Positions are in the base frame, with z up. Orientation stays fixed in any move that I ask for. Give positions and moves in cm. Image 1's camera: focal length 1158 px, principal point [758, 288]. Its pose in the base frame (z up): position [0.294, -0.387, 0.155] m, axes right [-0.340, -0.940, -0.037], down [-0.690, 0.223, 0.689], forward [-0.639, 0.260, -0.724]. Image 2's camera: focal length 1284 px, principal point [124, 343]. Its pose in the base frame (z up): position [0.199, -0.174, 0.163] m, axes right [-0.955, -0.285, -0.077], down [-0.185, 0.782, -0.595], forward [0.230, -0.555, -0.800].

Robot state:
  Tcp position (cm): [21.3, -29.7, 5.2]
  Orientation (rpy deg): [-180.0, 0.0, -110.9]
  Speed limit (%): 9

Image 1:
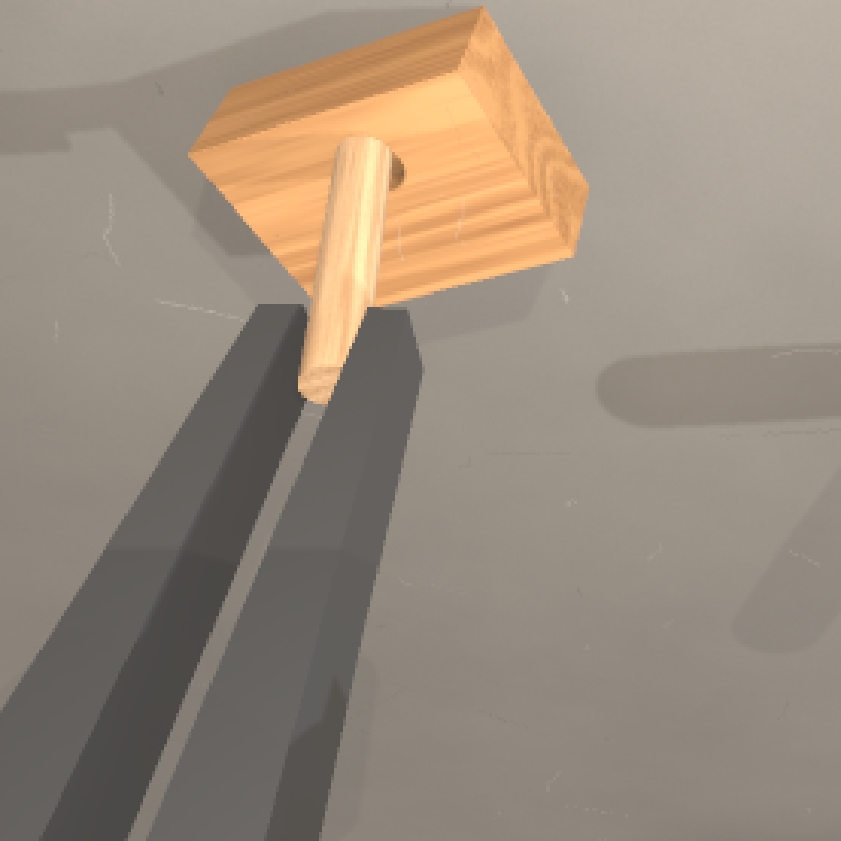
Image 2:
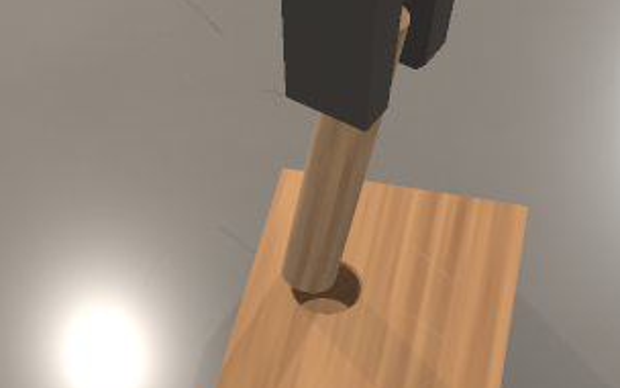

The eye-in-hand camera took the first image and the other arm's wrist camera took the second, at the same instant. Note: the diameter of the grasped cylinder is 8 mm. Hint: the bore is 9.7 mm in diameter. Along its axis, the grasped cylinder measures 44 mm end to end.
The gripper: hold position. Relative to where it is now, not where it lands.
[0.0, 0.0, 0.0]
